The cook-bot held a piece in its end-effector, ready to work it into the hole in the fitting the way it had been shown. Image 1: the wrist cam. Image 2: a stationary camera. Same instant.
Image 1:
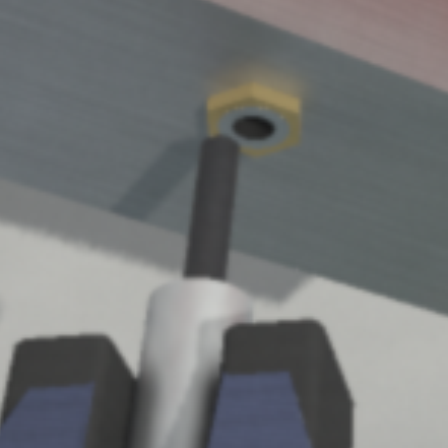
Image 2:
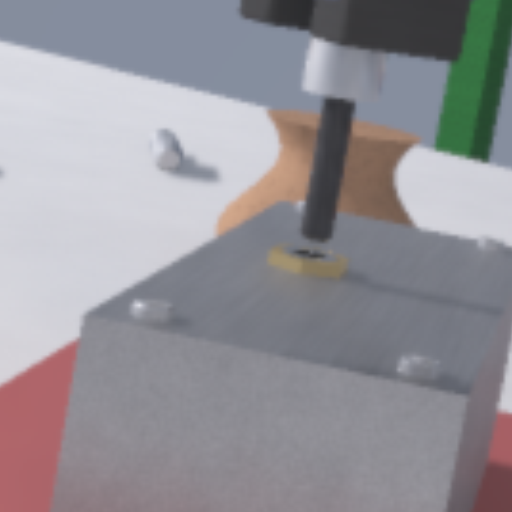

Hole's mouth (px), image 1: (253, 127)
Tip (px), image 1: (221, 142)
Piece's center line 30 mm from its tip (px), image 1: (185, 431)
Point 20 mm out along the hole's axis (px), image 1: (236, 306)
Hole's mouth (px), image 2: (309, 254)
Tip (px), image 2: (315, 239)
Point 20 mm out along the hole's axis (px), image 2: (338, 96)
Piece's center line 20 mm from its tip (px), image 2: (343, 78)
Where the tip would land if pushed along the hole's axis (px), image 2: (311, 259)
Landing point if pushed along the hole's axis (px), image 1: (223, 122)
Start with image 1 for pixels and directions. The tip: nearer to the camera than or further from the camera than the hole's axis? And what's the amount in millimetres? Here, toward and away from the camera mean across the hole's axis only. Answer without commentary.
0 mm
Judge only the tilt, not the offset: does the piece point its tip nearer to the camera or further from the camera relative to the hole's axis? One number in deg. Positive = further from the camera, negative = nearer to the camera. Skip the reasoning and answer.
0
